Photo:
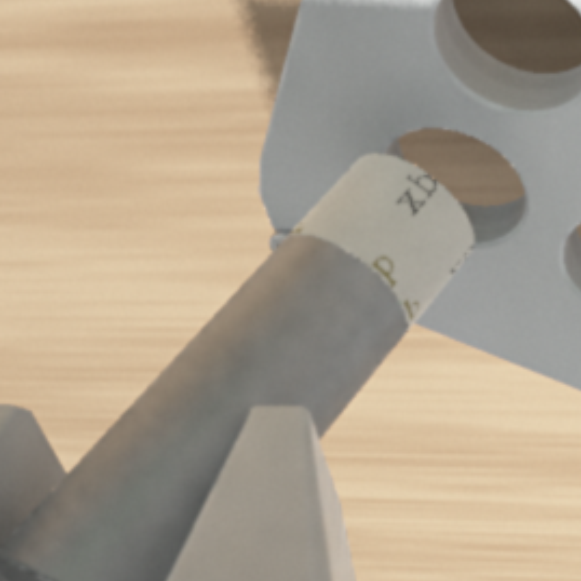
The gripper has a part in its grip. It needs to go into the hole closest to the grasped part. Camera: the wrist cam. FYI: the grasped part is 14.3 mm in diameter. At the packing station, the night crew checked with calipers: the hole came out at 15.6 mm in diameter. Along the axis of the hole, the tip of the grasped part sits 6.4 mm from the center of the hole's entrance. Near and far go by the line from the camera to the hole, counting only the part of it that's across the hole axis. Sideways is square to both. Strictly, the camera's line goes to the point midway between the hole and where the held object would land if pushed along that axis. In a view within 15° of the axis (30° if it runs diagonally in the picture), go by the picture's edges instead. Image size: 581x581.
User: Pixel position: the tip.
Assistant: (415, 206)
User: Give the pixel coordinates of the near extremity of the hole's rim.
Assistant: (474, 140)
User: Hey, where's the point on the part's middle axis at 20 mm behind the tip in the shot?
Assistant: (293, 347)
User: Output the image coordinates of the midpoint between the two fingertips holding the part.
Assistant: (164, 451)
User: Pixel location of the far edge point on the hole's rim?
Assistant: (431, 236)
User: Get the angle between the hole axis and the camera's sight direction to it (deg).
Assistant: 44
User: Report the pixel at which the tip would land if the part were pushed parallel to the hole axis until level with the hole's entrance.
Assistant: (433, 167)
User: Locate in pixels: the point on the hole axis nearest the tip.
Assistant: (435, 230)
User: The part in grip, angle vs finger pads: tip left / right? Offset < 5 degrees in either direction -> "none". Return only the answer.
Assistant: Right
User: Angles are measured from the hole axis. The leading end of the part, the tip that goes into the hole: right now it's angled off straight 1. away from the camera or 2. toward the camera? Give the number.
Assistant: 2
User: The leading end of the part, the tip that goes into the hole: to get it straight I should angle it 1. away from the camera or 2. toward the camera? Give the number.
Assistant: 1
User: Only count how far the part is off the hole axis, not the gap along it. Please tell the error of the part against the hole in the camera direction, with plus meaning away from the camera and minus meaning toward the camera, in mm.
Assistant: -2 mm
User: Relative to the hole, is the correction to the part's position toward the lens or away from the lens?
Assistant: Away from the lens
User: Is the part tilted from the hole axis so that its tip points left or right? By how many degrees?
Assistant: 14 degrees right
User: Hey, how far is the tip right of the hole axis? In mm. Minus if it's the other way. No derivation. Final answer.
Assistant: -3
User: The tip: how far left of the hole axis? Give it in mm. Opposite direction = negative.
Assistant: +3
